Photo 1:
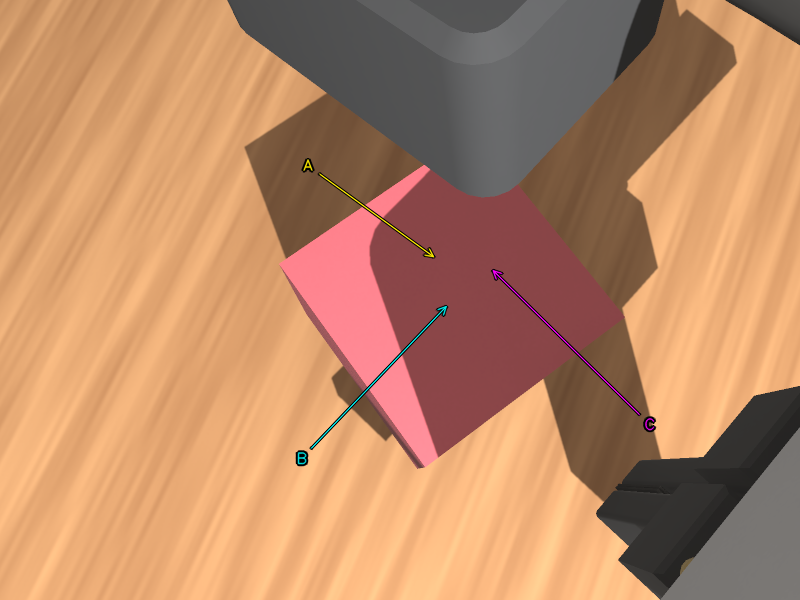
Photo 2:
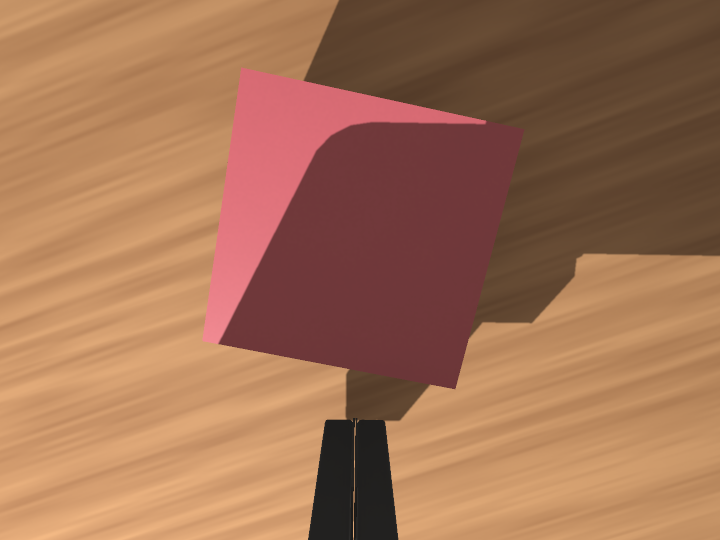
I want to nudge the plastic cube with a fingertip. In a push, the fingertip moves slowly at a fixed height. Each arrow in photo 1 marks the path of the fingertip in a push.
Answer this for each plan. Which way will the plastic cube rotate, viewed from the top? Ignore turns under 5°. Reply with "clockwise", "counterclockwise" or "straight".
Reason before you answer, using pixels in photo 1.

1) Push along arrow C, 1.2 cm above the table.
Center of mass: (443, 315)
Path: (639, 414) to (493, 270)
Looking along the push, its line passes 2.2 cm right of the center of mass.
Pushing on the right turns it counterclockwise.
Answer: counterclockwise
